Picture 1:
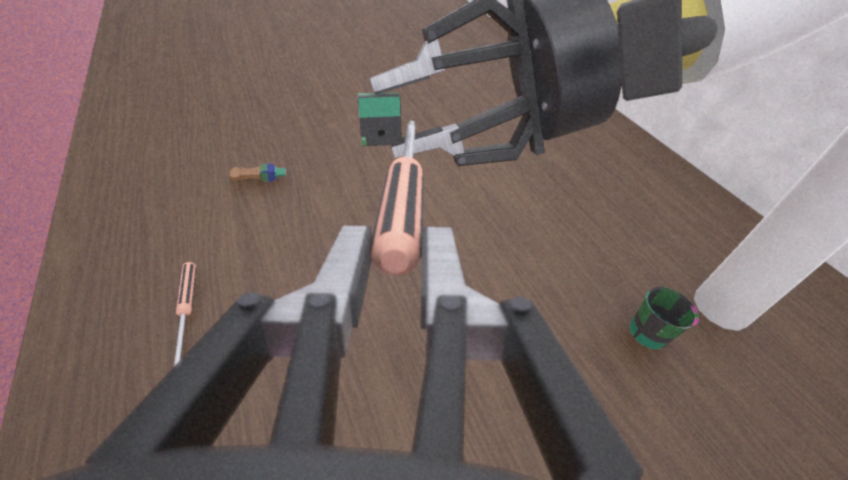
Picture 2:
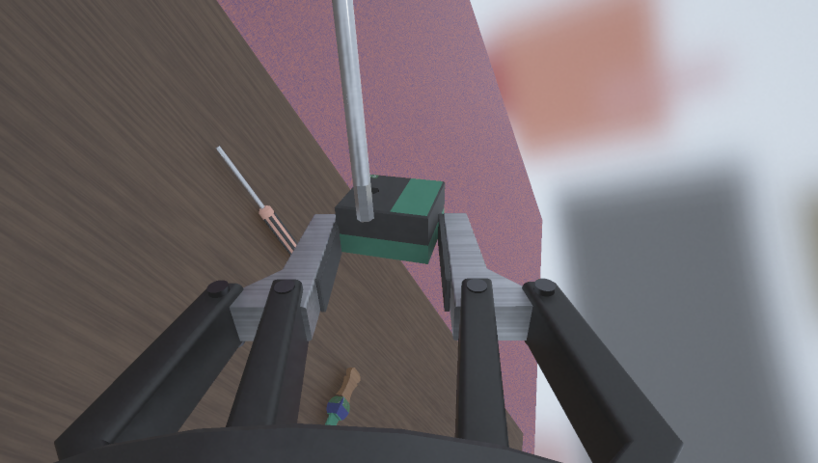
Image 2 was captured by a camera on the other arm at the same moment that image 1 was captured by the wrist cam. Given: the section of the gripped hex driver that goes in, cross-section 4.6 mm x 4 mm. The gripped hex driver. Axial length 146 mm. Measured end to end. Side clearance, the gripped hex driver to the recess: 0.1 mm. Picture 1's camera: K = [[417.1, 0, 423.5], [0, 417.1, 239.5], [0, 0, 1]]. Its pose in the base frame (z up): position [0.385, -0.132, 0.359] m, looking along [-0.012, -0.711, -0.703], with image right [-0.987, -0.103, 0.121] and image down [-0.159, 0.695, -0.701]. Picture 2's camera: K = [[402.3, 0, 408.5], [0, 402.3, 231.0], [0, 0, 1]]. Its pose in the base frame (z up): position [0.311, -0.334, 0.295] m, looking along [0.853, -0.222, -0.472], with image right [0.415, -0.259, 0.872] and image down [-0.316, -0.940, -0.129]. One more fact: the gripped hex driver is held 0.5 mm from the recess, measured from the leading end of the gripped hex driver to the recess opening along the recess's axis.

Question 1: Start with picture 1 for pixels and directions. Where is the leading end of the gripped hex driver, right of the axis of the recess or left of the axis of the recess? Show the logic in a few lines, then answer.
Tip at x=411, y=124, recess at x=381, y=133
Gap along the axis ≈ 0.5 mm
Pushed straight in, it lands at x=411, y=123
Its miss has a component of 30.5 px right
Scale that way ≈ 1.71 px/mm
Offset = 30.5 / 1.71 = 17.8 mm
=> Right
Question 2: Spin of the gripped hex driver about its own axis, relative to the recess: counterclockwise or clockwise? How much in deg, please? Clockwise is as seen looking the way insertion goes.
Unclear from this view: probably between 5 deg clockwise and 24 deg counterclockwise. I'd look again from closer, or from another side.
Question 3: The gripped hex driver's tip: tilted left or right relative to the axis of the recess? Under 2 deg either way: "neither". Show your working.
Tip at x=411, y=124
50 mm back along its center line: x=408, y=151
If it were straight, that would be at x=423, y=143
The difference has a component of 14.8 px left
At about 2.07 px/mm, that's 14.8 / 2.07 = 7.1 mm
Its back end leans asin(7.1 / 50) = 8° that way, so its tip points right
=> Right
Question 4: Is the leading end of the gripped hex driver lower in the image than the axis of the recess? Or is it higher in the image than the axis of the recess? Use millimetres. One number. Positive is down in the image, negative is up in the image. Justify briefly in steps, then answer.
Tip at x=411, y=124, recess at x=381, y=133
Gap along the axis ≈ 0.5 mm
Pushed straight in, it lands at x=411, y=123
Its miss has a component of 8.6 px up in the image
Scale that way ≈ 1.74 px/mm
Offset = 8.6 / 1.74 = 4.9 mm
=> -4.9
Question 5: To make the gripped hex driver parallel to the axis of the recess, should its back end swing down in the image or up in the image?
Up
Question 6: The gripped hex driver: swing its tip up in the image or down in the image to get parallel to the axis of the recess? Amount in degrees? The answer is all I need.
Down, 5 deg
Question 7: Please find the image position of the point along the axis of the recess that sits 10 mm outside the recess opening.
x=382, y=136
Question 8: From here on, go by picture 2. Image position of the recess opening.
x=371, y=190
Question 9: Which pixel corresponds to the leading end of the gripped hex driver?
x=365, y=219
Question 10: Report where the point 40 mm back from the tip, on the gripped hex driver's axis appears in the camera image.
x=348, y=58
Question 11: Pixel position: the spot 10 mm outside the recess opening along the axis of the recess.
x=369, y=160
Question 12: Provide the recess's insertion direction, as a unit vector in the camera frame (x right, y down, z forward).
[0.02, 0.85, 0.53]
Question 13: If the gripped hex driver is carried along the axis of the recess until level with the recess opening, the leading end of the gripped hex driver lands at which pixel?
x=365, y=221
